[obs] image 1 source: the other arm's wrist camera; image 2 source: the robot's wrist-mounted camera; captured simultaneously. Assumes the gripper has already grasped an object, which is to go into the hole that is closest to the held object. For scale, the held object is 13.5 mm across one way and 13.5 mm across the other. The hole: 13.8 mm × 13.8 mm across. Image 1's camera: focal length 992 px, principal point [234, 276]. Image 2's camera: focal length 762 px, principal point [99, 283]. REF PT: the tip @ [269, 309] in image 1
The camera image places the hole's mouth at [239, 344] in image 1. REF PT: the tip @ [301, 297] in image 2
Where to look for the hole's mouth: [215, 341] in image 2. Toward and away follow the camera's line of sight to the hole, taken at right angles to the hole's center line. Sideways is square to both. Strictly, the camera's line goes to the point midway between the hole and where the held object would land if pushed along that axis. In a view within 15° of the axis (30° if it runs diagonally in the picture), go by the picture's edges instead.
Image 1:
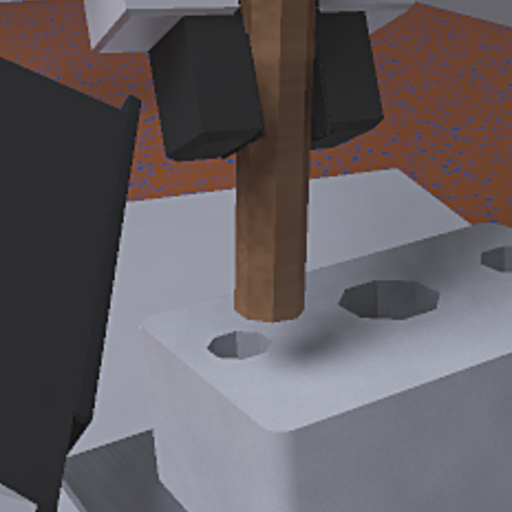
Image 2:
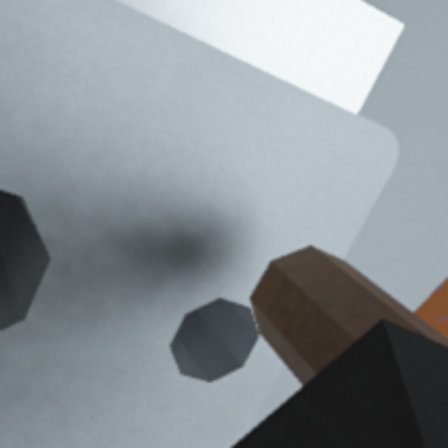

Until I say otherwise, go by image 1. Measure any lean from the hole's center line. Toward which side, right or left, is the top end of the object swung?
right
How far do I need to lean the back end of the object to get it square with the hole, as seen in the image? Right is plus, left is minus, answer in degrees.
-5°
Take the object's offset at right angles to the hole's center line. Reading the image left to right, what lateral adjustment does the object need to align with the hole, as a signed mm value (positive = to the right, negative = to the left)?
-7.0 mm
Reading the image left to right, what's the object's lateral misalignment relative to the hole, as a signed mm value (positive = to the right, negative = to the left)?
+7.0 mm
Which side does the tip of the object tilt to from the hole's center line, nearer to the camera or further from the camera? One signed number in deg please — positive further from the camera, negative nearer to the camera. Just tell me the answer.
-3
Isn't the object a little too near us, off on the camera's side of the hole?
Yes
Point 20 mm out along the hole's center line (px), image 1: [232, 261]
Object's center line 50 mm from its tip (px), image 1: [275, 64]
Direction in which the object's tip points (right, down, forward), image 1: [-0.01, 0.94, 0.33]
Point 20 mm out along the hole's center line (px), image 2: [275, 414]
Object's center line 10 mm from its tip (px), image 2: [336, 330]
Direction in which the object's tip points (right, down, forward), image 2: [-0.17, -0.38, 0.91]
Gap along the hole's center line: 13.5 mm
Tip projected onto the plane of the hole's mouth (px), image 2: [256, 257]
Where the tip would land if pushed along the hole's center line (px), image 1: [273, 368]
